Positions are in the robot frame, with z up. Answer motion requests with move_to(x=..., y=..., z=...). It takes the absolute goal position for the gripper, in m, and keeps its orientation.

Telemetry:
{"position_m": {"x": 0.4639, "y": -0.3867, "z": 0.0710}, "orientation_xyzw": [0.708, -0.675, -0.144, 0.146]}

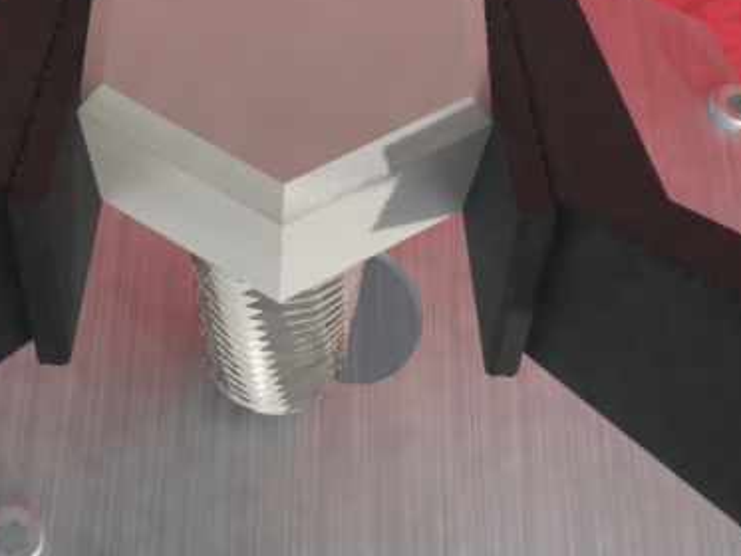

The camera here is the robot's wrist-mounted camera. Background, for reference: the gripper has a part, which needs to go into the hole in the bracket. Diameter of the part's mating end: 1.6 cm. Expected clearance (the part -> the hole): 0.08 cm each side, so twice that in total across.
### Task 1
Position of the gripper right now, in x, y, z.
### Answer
{"x": 0.4639, "y": -0.3867, "z": 0.0710}
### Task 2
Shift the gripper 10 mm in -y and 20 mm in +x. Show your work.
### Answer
Now at {"x": 0.4639, "y": -0.3867, "z": 0.0710}
Move by {"x": 0.0200, "y": -0.0100, "z": 0.0000}
x: 0.4639 + 0.0200 = 0.4839
y: -0.3867 - 0.0100 = -0.3967
z: 0.0710 + 0.0000 = 0.0710
So: move_to(x=0.4839, y=-0.3967, z=0.0710)
